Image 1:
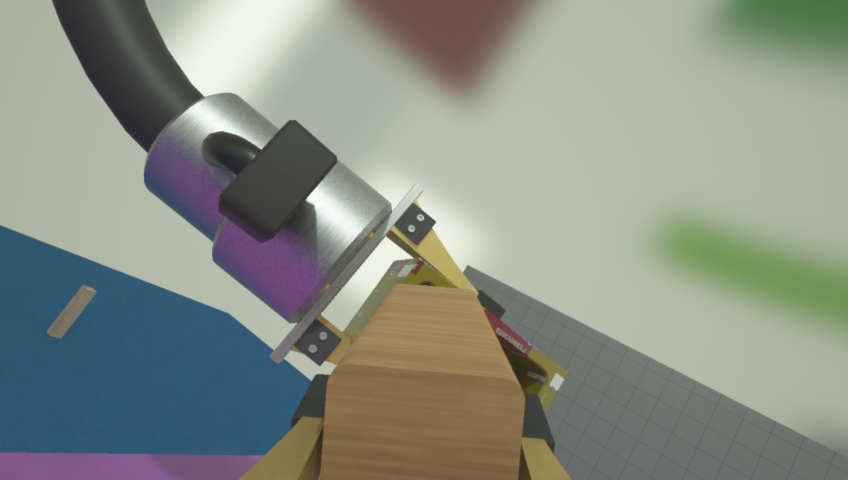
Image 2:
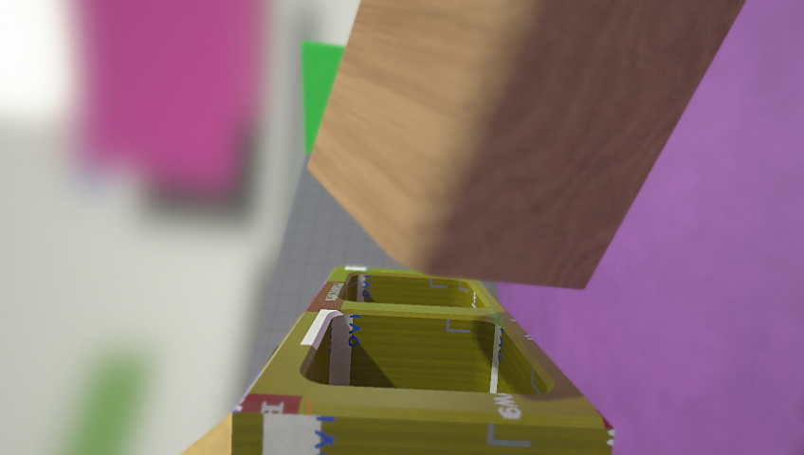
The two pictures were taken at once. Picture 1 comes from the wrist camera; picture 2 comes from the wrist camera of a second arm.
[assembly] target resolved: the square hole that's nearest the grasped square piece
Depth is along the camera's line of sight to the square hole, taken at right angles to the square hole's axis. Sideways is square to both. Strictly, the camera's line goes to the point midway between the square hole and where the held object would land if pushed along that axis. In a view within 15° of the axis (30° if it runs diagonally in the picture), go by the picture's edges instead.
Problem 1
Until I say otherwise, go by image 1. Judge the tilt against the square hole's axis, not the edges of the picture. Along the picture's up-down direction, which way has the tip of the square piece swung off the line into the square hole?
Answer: Upward
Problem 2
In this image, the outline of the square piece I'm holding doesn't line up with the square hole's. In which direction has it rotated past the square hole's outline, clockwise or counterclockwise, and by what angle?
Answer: Counterclockwise, 32.4°.
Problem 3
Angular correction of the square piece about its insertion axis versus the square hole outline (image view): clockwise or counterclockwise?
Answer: clockwise
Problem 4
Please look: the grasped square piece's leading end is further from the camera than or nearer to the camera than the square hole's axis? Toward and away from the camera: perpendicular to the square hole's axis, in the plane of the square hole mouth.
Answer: nearer
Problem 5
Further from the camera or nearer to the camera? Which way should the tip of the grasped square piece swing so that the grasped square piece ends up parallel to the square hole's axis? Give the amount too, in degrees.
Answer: 17.2° nearer
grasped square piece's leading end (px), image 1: x=430, y=329
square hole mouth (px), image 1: x=432, y=334
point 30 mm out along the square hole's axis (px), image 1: x=455, y=342
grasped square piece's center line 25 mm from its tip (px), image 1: x=429, y=344
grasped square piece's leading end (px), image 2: x=441, y=223
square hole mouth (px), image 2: x=421, y=342
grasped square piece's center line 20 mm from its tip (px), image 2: x=490, y=108
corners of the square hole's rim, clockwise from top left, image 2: x=334, y=309, x=497, y=317, x=558, y=393, x=299, y=381
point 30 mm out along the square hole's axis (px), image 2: x=431, y=190
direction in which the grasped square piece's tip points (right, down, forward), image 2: [-0.36, 0.89, 0.29]
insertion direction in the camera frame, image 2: [-0.06, 0.99, 0.09]
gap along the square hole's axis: 25 mm
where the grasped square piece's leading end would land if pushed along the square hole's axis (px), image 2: x=432, y=364
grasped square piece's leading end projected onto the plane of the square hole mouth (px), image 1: x=414, y=323
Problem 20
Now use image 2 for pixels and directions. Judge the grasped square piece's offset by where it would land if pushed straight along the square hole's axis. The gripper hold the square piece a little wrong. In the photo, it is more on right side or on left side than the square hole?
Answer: Right side
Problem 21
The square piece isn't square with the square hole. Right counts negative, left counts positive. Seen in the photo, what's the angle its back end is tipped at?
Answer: -18.6°
